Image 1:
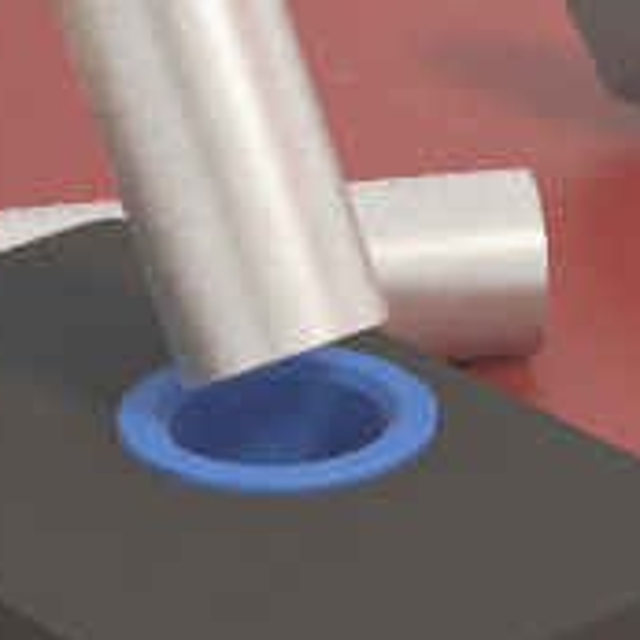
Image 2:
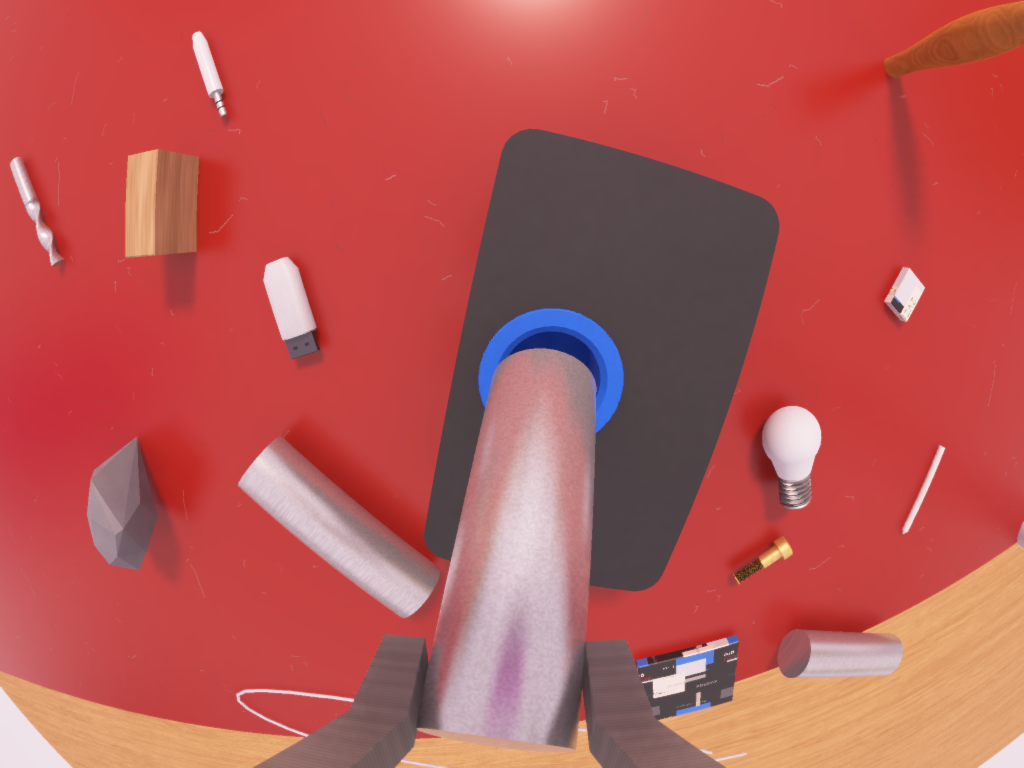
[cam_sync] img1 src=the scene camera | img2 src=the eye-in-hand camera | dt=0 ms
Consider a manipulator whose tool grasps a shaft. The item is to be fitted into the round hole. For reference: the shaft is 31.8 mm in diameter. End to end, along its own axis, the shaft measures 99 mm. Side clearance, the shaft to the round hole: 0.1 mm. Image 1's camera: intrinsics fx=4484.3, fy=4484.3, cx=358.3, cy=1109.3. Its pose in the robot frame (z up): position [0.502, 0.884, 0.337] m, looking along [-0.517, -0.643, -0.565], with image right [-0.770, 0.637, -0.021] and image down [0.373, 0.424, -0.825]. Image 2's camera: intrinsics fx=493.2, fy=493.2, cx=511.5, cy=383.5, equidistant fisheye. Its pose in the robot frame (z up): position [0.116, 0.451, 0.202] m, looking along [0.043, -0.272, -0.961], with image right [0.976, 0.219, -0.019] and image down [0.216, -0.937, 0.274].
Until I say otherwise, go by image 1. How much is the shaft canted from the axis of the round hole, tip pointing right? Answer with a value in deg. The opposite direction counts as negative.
+17
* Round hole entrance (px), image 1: (276, 411)

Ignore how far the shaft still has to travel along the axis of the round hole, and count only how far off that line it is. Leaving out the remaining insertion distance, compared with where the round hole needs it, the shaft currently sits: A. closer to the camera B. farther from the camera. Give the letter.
B

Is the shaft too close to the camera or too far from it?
Too far
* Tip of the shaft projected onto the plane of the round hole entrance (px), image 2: (542, 381)
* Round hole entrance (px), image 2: (551, 382)

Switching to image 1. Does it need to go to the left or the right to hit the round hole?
left

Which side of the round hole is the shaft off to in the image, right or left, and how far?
Right, 1.9 mm
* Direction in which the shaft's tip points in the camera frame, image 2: [0.13, -0.70, 0.71]

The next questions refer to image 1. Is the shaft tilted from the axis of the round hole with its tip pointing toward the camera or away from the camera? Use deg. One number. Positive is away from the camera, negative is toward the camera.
-24
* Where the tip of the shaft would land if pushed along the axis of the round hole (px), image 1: (289, 404)
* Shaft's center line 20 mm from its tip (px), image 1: (242, 221)
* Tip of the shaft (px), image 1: (287, 354)
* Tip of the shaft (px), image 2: (543, 388)
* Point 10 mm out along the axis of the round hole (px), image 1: (274, 348)
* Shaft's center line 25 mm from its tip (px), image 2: (535, 454)
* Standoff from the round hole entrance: 7.9 mm
